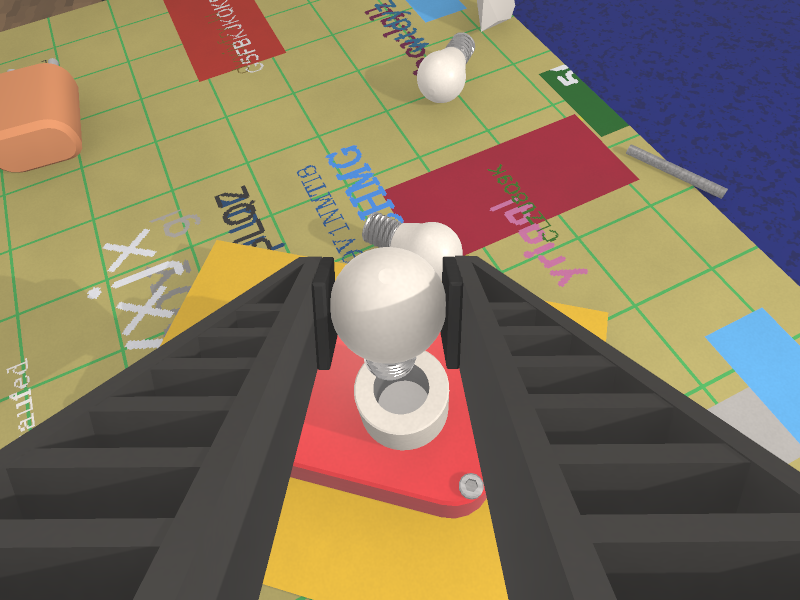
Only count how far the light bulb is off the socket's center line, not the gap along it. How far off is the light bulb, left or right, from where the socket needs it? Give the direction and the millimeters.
1.4 mm left
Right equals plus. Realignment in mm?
1.4 mm
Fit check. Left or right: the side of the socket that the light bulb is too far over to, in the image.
Left
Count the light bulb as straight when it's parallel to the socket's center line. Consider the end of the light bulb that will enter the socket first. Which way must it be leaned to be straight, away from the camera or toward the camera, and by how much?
Toward the camera, 4°
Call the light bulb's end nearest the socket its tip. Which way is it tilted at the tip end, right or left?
left
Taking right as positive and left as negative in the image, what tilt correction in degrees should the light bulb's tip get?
3°
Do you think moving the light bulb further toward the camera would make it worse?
No
